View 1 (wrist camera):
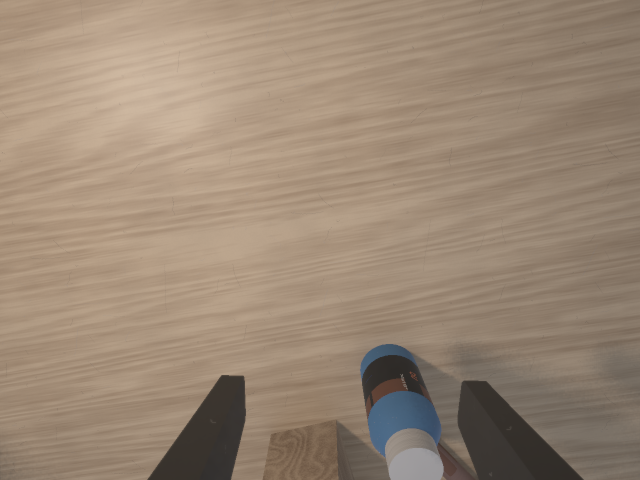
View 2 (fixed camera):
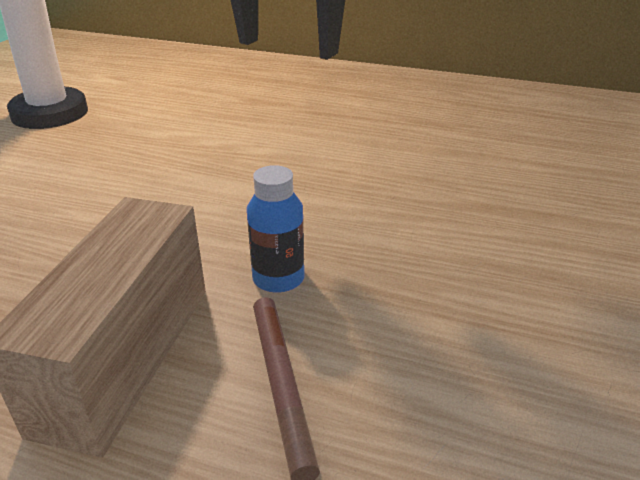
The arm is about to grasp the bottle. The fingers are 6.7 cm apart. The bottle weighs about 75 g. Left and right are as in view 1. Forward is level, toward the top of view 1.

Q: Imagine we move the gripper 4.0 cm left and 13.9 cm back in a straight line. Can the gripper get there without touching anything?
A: Yes
